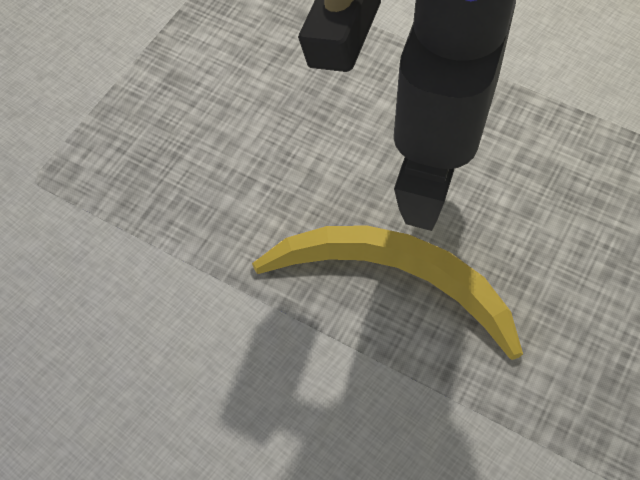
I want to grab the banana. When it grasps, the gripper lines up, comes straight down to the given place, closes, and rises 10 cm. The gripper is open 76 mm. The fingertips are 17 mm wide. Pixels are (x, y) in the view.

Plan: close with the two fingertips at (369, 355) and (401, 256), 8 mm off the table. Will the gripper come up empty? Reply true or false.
true
